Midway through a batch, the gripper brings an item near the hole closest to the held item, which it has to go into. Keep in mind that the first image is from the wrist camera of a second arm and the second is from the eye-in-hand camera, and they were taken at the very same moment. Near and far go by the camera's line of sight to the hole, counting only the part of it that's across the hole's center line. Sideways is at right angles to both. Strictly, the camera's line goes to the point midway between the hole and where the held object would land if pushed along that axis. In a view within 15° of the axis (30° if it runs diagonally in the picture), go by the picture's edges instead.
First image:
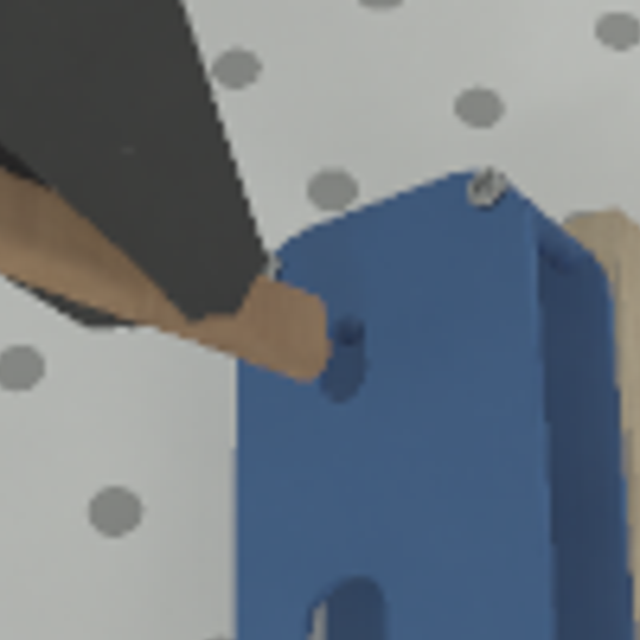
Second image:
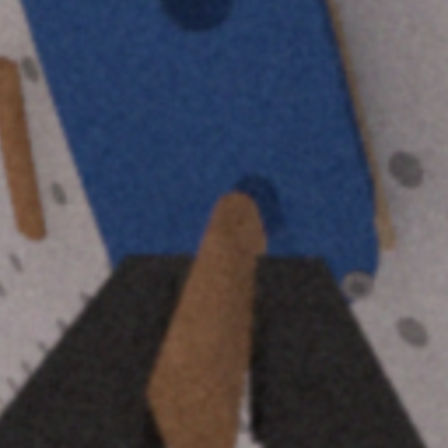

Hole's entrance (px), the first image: [342, 359]
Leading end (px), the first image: [307, 337]
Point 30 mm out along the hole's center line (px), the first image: [206, 268]
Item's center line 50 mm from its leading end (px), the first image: [28, 232]
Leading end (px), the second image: [240, 228]
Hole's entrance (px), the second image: [258, 208]
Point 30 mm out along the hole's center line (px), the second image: [237, 298]
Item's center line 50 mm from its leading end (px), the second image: [204, 372]
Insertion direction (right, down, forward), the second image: [0.05, -0.24, 0.97]
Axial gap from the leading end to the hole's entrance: 10 mm
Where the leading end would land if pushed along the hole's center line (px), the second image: [247, 201]
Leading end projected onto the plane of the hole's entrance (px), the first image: [352, 367]
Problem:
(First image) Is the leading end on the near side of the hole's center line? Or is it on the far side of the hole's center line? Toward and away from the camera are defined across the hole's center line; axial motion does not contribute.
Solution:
Near side
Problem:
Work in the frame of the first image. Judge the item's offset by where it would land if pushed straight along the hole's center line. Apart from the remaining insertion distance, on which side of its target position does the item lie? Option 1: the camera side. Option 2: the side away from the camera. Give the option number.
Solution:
1
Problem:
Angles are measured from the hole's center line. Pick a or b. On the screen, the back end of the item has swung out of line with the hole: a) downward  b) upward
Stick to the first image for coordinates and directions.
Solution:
a
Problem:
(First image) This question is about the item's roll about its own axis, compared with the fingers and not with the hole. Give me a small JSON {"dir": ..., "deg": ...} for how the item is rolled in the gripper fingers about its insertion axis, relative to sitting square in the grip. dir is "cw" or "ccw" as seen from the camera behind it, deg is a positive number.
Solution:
{"dir": "ccw", "deg": 15}
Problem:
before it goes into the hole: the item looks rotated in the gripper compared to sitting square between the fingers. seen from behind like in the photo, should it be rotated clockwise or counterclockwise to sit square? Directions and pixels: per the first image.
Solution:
clockwise
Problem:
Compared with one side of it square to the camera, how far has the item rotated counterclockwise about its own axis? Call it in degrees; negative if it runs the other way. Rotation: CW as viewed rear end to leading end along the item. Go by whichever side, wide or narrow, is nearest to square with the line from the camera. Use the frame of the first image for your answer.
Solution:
34
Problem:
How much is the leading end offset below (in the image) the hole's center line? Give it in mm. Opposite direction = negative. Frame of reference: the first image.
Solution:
0
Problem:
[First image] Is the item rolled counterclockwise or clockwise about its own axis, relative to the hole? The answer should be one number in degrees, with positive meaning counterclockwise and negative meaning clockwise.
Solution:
1
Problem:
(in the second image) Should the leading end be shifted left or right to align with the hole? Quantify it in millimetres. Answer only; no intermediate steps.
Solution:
Right, 2 mm
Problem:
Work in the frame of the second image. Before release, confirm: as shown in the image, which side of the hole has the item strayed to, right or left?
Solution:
Left
